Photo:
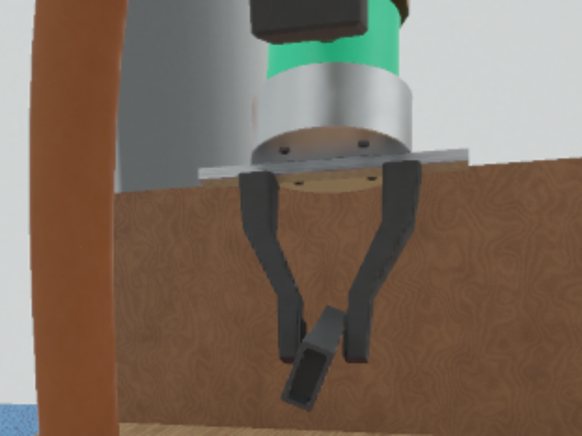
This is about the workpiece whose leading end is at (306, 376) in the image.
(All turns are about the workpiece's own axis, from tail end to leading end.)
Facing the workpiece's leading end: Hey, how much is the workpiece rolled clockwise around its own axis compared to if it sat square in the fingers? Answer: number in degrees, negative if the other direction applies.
24

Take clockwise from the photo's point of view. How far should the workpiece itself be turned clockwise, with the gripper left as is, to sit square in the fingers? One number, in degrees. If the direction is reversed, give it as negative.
-24

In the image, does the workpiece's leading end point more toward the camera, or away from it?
Toward

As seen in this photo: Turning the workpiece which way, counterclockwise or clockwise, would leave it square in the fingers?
Counterclockwise
